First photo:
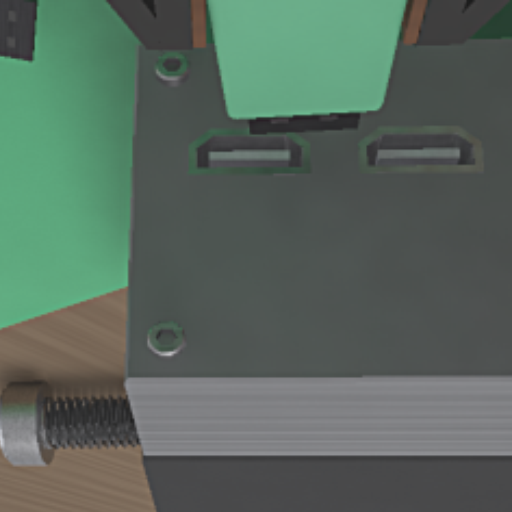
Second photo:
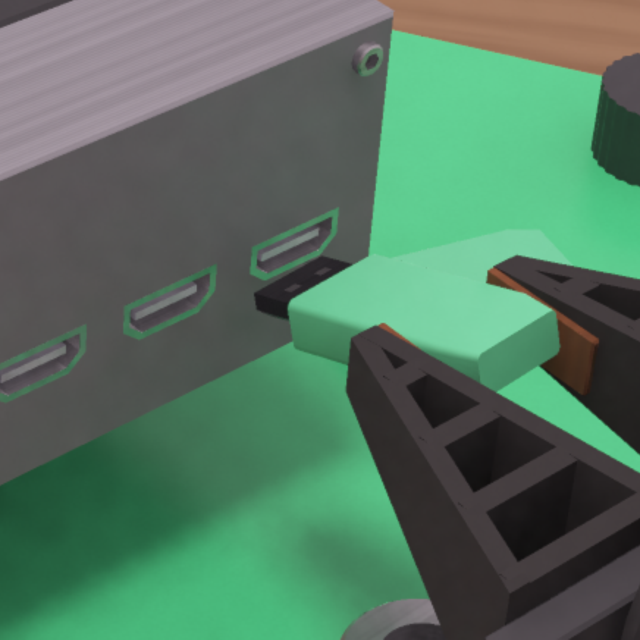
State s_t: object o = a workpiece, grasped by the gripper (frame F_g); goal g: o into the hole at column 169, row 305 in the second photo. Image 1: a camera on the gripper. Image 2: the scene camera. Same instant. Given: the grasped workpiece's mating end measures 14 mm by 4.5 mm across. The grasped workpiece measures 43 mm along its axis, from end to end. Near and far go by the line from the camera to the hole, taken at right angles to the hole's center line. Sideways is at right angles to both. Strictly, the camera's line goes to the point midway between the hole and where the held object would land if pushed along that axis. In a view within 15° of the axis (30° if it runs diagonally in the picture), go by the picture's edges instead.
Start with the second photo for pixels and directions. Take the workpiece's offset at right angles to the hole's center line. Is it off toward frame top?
Yes
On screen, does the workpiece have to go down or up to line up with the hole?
Down
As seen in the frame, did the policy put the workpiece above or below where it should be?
Above
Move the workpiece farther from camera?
No
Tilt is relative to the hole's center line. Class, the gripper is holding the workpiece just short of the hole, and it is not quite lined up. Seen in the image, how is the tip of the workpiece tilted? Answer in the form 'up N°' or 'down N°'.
down 15°
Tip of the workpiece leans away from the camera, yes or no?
Yes
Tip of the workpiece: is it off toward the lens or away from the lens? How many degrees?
Away from the lens, 10°
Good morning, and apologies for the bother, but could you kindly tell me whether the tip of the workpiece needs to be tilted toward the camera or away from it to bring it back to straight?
Toward
